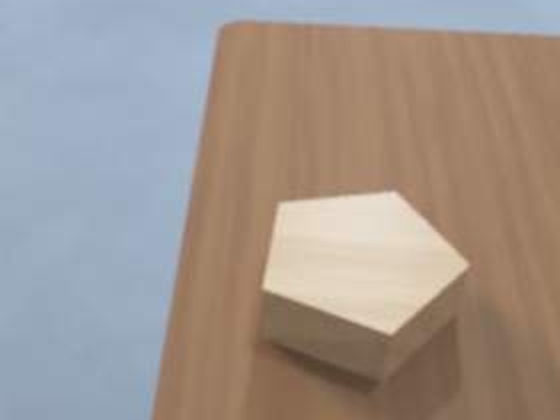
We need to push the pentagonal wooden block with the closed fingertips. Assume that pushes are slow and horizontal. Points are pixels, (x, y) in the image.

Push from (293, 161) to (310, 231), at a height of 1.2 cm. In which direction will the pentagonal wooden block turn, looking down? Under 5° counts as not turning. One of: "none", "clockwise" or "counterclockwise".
counterclockwise

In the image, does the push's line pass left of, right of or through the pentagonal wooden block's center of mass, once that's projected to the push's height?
Left of it

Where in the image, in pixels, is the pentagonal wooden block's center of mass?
(356, 277)

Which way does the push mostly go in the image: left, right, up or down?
down
